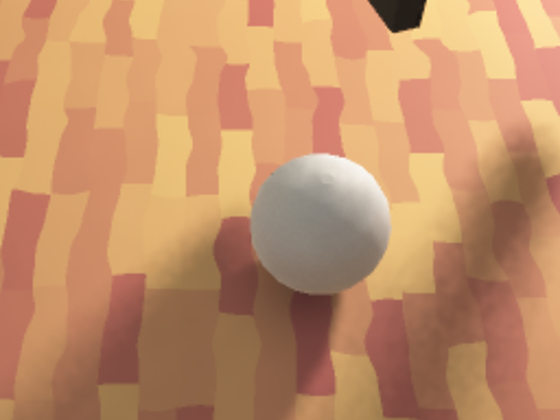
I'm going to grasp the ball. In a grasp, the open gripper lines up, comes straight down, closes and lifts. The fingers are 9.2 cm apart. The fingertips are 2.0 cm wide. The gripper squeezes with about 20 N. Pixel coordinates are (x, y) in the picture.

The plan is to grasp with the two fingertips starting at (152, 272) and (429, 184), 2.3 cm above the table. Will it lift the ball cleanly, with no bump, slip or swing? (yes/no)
yes
